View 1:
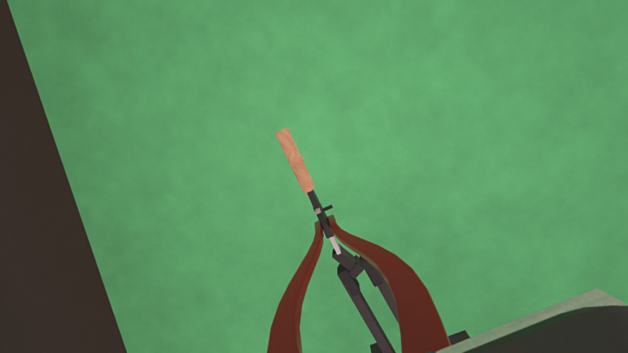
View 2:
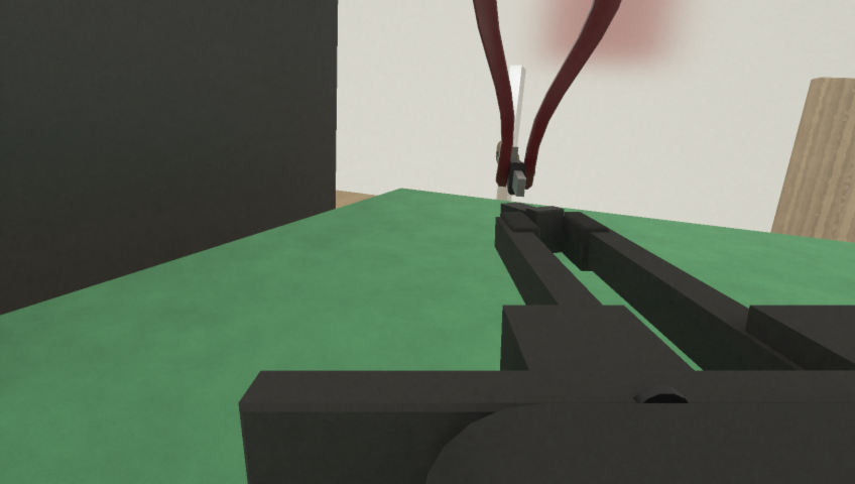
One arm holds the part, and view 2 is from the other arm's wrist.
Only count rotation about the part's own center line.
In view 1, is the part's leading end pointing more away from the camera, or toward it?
away
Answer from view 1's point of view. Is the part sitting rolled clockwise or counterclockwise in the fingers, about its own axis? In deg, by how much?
3° clockwise
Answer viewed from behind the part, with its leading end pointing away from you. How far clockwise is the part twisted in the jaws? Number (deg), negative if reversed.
+3
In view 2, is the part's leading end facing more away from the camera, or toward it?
toward
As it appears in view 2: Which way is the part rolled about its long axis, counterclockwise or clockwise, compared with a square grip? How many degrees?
3° counterclockwise
